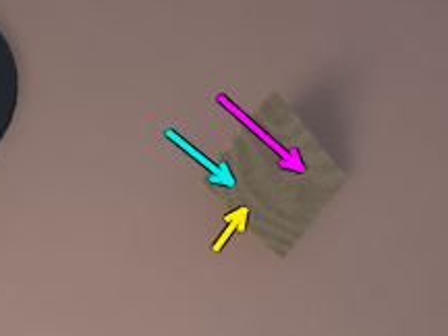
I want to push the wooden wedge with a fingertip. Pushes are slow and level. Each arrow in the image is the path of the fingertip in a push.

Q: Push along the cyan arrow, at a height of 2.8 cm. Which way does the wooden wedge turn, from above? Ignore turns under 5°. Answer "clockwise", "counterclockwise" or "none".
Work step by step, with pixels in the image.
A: The push goes from (168, 132) to (230, 182).
In the image, it goes mostly right.
The center of mass is at (265, 173). Projected to the push's height, it's at (266, 166).
The push's line passes below the center of mass.
Pushing right, below the center of mass, turns it counterclockwise.
Answer: counterclockwise
